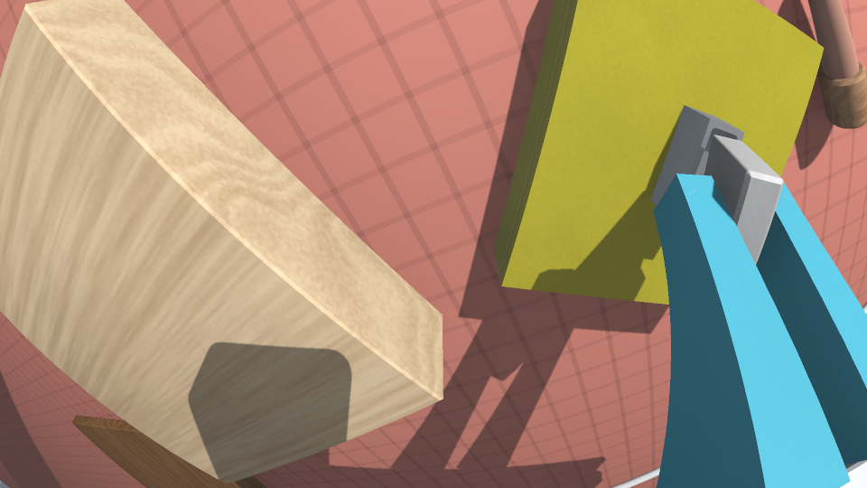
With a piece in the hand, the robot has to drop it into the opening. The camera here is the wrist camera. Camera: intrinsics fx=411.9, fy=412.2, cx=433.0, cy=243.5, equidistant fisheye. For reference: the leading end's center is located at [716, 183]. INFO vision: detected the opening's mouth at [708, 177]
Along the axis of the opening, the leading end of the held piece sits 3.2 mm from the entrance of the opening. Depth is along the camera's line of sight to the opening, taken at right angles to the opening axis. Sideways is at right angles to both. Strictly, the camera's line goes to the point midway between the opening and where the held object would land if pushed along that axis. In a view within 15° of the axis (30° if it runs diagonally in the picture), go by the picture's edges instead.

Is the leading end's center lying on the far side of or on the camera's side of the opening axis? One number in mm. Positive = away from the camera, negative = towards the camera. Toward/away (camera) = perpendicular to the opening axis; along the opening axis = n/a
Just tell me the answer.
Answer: -0.2
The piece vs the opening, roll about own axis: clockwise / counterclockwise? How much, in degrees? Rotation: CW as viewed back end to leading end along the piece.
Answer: 10° counterclockwise
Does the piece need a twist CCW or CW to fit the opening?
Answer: It needs a 10° twist CW.
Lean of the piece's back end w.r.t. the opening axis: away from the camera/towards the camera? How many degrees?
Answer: 20° towards
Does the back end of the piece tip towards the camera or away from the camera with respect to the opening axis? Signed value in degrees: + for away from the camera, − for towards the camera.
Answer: -20
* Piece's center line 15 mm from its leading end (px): [737, 216]
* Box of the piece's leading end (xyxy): [693, 137, 739, 227]
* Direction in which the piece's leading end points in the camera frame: [0.38, -0.47, 0.80]
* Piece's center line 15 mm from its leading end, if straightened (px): [762, 222]
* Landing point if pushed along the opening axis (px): [708, 177]
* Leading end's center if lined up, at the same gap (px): [717, 184]
